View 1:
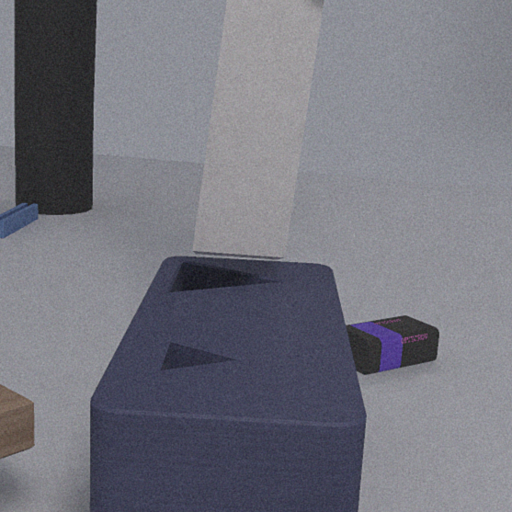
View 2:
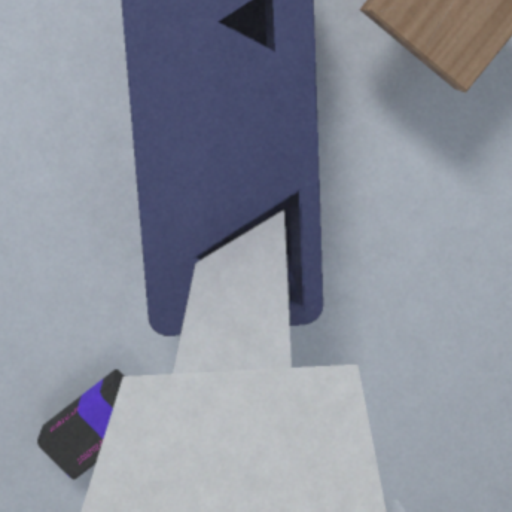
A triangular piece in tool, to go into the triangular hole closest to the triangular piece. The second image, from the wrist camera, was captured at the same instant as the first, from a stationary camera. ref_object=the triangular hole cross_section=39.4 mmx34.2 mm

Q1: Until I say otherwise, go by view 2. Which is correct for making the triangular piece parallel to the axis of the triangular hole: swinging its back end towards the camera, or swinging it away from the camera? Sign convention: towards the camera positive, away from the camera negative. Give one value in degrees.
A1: +6

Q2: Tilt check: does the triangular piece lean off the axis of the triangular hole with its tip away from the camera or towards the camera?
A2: Towards
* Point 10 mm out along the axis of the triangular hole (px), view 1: [213, 246]
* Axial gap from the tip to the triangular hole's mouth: 0.0086 m
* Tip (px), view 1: [224, 252]
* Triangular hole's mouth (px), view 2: [266, 253]
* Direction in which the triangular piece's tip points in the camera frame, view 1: [-0.14, 0.98, 0.15]

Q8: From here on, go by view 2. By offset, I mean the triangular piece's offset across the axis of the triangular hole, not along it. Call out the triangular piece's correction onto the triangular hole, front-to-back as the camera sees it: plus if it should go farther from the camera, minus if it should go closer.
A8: +2.2 mm

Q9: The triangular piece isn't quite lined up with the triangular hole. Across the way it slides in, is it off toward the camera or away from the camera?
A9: toward
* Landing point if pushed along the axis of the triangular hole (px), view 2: [254, 249]
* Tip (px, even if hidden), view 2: [256, 258]

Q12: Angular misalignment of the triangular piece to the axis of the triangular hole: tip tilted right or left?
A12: Right

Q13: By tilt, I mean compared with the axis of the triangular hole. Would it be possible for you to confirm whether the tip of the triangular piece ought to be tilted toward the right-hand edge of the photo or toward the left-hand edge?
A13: It ought to be tilted toward the left-hand edge.
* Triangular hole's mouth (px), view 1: [212, 276]
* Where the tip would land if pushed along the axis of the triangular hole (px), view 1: [223, 278]
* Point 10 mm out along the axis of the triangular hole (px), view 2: [269, 263]
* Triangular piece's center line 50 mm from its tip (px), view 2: [252, 350]
